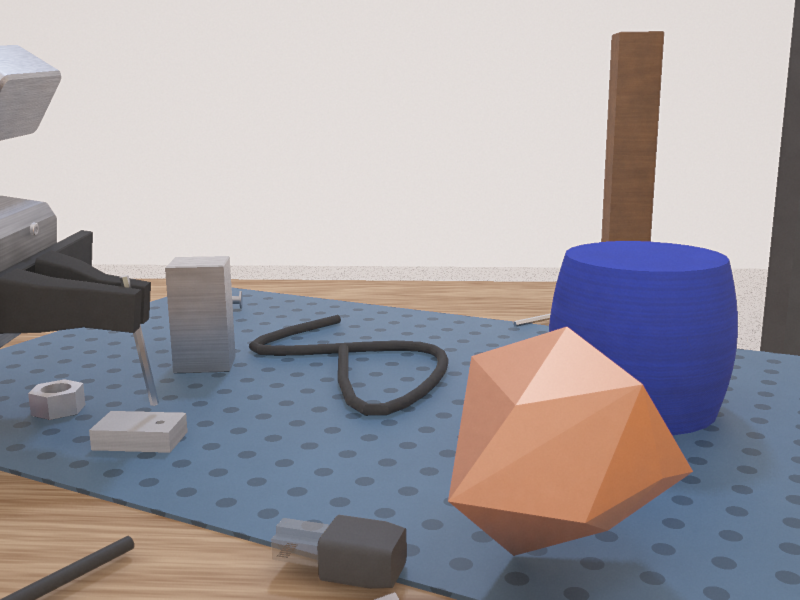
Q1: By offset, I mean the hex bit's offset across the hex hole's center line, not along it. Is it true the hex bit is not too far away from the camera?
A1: No
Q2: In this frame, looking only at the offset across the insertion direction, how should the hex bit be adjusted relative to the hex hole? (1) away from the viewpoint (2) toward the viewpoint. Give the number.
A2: 2
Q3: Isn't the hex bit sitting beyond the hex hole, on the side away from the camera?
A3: Yes
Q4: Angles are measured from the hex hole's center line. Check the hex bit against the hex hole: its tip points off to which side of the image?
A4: Right
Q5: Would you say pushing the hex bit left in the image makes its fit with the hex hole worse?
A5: Yes
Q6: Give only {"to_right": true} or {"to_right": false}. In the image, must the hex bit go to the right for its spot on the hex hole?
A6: {"to_right": true}
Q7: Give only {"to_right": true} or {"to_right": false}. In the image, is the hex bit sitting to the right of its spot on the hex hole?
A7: {"to_right": false}
